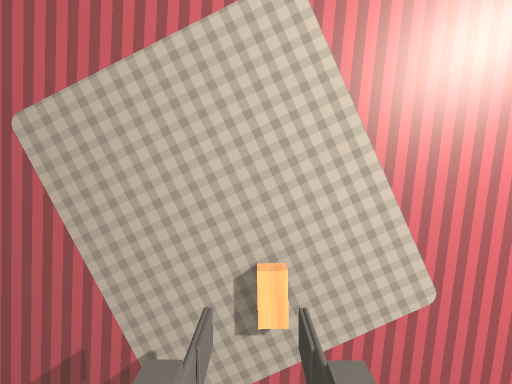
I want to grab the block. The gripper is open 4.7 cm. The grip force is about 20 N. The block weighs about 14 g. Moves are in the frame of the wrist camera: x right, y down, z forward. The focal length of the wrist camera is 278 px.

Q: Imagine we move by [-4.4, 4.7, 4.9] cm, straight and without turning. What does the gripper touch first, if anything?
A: Nothing
